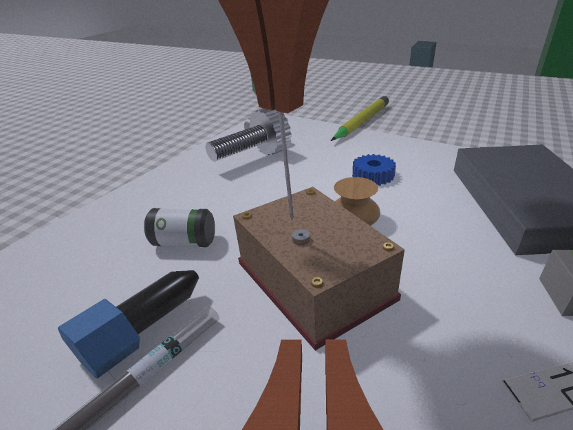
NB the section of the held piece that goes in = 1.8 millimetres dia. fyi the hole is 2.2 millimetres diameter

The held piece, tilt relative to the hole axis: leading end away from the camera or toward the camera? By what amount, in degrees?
0°
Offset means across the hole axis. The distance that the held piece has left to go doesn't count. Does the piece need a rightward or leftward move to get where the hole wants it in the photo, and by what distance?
Rightward, 3.6 mm
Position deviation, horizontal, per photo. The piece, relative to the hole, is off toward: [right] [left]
Left
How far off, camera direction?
2.3 mm too far from the camera.
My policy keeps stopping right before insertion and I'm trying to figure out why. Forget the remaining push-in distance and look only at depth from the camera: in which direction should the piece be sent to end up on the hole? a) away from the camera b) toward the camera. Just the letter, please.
b
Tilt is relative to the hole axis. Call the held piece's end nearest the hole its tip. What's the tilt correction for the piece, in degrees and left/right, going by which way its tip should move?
2° left
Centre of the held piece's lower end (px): (292, 221)
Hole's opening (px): (300, 234)
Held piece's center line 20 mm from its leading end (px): (288, 183)
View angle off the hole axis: 54°
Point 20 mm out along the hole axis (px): (298, 198)
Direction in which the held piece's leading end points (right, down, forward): [0.05, 0.77, 0.63]
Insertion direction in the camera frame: [0.02, 0.78, 0.63]
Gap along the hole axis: 6.5 mm
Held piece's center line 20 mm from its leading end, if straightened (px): (289, 183)
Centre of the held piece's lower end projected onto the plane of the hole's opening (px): (293, 232)
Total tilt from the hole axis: 2°
